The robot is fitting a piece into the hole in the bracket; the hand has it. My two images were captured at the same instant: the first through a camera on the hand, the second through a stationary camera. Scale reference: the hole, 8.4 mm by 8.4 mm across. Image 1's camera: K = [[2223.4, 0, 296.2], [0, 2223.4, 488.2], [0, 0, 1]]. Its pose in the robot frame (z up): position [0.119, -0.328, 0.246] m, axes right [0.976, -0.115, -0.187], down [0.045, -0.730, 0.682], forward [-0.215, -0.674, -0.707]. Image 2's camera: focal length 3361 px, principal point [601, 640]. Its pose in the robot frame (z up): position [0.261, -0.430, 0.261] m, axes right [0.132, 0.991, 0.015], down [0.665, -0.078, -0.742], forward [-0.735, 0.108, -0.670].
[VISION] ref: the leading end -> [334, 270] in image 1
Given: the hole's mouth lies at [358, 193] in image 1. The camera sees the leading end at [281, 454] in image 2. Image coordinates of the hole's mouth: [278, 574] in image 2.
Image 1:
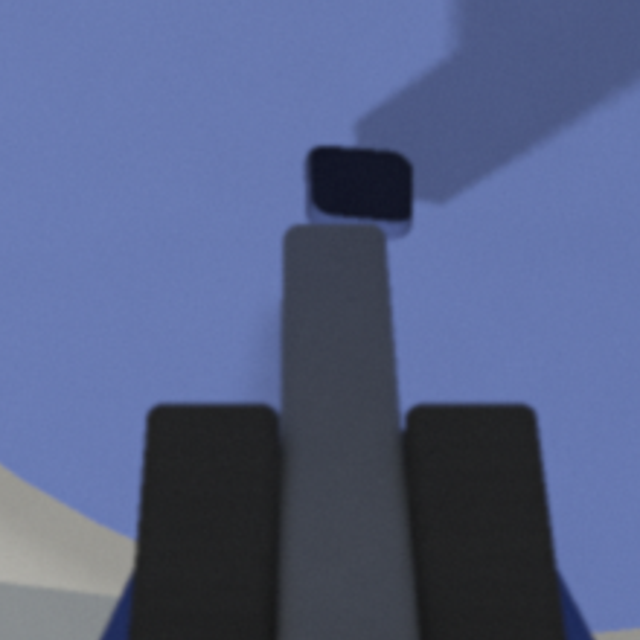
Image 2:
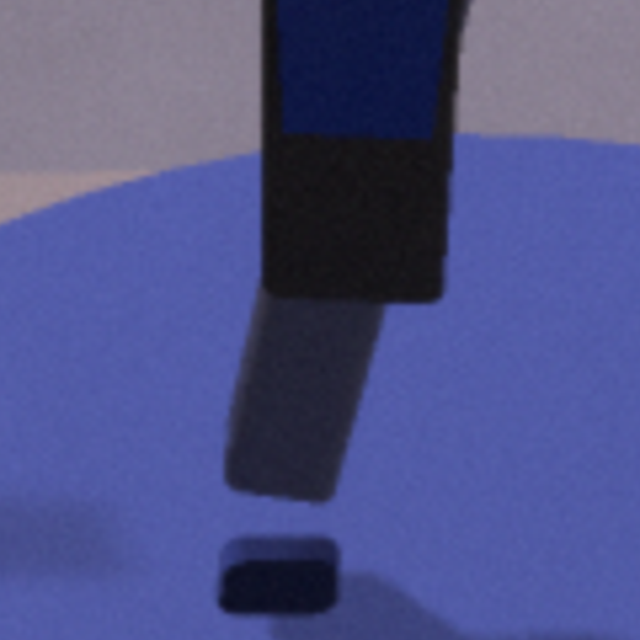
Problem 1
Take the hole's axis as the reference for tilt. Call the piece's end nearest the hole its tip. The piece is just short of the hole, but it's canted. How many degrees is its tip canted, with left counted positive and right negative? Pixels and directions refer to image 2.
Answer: +11°
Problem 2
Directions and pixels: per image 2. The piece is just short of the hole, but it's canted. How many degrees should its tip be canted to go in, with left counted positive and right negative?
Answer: -11°
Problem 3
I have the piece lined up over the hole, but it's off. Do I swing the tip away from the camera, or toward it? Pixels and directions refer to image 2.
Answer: Toward the camera.
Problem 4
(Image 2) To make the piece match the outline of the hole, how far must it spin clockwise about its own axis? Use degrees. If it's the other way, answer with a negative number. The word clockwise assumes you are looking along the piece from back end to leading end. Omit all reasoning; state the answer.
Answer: 0
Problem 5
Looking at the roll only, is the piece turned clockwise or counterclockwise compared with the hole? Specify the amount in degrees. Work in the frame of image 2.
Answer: 0°
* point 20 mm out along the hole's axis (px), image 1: [310, 361]
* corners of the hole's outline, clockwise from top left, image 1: [303, 142], [414, 152], [412, 242], [305, 231]
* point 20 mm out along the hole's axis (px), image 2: [263, 341]
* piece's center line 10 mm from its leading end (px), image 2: [306, 356]
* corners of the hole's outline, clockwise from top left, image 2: [220, 536], [341, 534], [338, 614], [214, 616]
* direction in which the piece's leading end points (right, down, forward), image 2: [-0.23, 0.59, 0.77]
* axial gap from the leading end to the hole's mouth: 11 mm
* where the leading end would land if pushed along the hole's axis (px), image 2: [289, 574]
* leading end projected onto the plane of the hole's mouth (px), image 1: [358, 185]
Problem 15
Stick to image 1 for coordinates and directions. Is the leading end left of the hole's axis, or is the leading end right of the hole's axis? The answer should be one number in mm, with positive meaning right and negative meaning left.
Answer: 0
